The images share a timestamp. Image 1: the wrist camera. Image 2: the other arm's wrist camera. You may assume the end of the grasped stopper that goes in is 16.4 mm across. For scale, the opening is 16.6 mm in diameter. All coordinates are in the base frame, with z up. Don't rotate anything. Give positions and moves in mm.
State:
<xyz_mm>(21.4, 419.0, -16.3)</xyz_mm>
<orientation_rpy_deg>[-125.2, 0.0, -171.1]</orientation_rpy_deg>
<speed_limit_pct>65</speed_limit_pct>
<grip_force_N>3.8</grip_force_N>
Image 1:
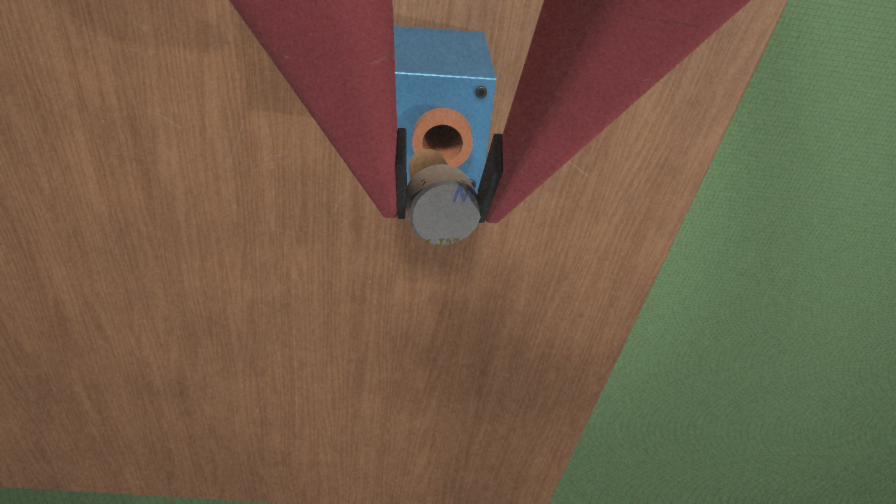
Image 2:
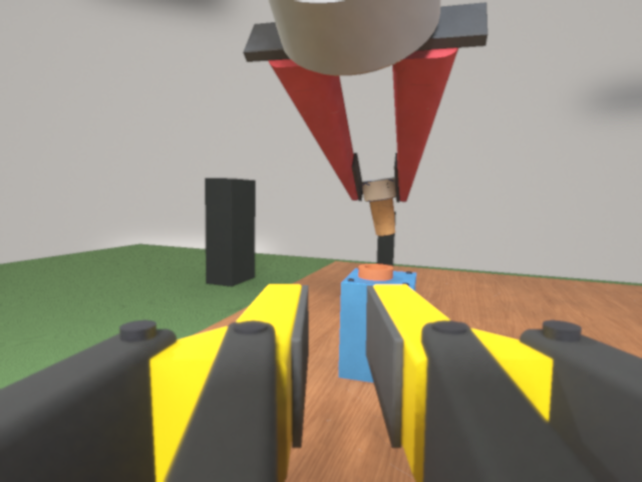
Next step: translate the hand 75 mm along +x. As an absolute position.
(96.4, 419.0, -16.3)
